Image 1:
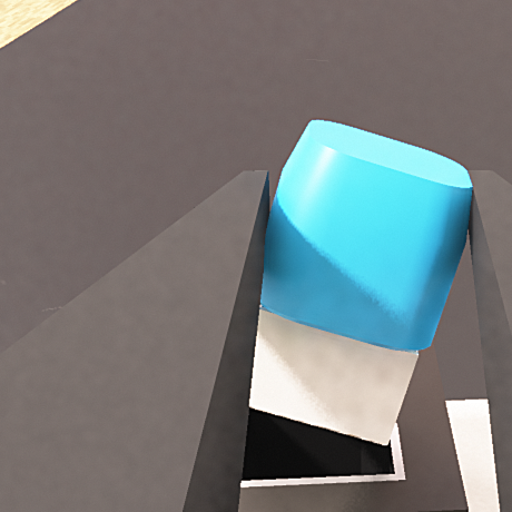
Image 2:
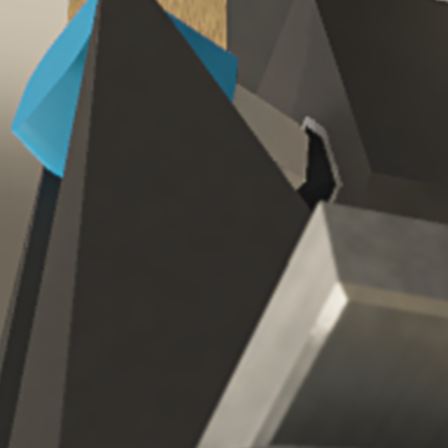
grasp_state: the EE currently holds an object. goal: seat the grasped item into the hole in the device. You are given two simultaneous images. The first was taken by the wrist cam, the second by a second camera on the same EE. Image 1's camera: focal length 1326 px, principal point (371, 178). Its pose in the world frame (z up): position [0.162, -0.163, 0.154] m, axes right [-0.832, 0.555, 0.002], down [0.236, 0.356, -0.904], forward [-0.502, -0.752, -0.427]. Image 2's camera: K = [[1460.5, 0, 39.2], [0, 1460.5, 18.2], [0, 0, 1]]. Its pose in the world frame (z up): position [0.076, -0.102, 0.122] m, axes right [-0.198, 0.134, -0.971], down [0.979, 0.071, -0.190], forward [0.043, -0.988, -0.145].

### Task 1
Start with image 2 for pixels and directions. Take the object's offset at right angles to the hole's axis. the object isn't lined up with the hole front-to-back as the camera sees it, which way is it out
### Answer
back, away from the camera
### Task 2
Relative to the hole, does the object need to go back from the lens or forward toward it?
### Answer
Forward toward the lens, 1 mm.
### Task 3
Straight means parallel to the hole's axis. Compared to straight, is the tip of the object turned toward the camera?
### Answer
No
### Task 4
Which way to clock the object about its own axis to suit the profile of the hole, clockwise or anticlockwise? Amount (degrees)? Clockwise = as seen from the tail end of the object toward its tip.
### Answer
3.9° anticlockwise
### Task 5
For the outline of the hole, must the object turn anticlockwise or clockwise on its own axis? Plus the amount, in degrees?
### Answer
3.9° anticlockwise
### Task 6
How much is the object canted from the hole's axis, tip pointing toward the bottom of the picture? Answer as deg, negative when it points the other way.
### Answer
21.6
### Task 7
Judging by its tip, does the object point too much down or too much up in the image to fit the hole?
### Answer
down
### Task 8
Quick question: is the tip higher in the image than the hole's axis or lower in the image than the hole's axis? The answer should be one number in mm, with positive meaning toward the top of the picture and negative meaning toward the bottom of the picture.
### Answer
1
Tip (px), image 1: (309, 399)
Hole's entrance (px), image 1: (309, 437)
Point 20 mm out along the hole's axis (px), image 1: (305, 284)
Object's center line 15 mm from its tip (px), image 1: (348, 278)
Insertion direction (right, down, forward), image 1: [0.00, 0.90, 0.43]
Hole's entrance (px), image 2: (299, 203)
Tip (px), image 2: (263, 190)
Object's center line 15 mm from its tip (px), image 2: (161, 124)
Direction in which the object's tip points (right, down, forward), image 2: [0.83, 0.54, 0.14]
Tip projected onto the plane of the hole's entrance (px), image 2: (297, 196)
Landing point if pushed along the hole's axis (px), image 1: (309, 430)
